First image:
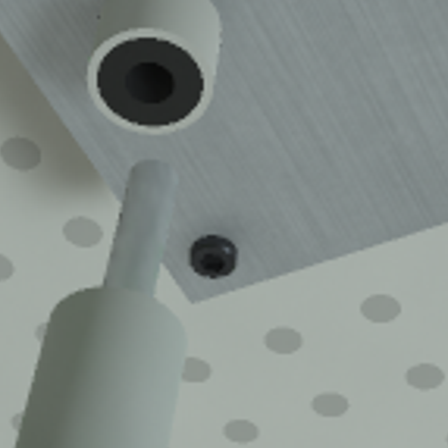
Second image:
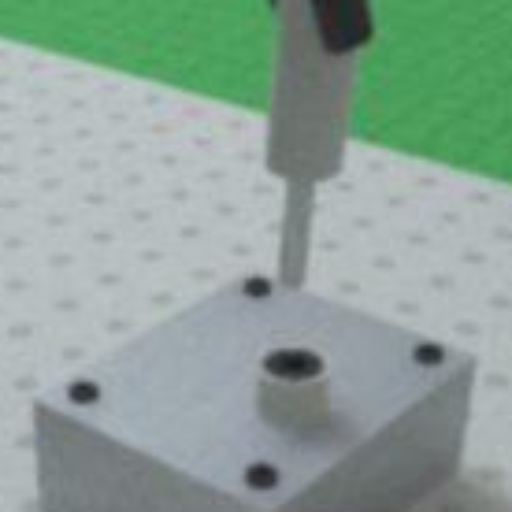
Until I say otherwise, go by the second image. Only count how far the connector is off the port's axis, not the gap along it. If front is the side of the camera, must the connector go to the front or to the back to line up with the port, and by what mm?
To the front, 1.5 mm.
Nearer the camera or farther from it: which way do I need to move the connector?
Nearer the camera.
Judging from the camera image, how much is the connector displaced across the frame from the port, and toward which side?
1.1 mm toward the left
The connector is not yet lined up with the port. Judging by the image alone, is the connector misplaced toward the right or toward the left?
Toward the left
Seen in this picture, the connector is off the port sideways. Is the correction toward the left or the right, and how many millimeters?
Toward the right, 1.1 mm
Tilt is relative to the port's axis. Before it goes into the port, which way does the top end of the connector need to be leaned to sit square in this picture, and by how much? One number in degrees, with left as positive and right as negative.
2°
